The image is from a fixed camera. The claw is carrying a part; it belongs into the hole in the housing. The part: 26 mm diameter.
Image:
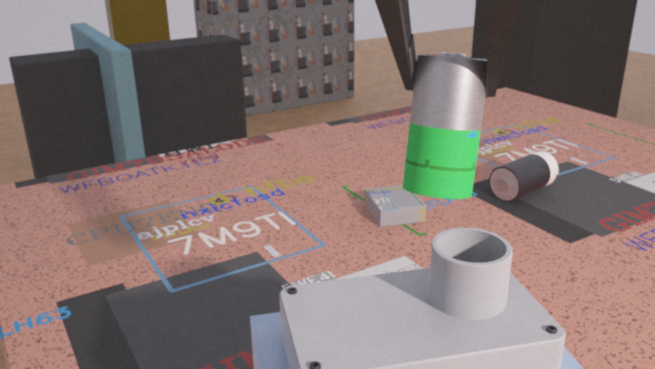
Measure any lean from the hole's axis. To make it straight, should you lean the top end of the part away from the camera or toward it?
toward

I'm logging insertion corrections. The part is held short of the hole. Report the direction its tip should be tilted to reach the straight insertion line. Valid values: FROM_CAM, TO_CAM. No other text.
FROM_CAM

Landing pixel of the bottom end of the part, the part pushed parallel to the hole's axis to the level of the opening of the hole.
x=433, y=241

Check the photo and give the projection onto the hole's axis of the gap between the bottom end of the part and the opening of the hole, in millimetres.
21.5 mm

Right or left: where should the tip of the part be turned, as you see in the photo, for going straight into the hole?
right

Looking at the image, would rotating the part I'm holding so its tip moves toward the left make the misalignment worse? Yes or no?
Yes

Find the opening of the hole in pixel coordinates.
x=471, y=245

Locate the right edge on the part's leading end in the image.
x=471, y=196

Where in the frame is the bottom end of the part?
x=436, y=191

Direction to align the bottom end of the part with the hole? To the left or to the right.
right

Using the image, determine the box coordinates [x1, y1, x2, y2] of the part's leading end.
[402, 184, 471, 199]

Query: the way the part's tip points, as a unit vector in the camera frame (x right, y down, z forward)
[-0.09, 0.98, 0.20]

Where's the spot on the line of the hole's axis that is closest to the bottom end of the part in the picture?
x=476, y=194
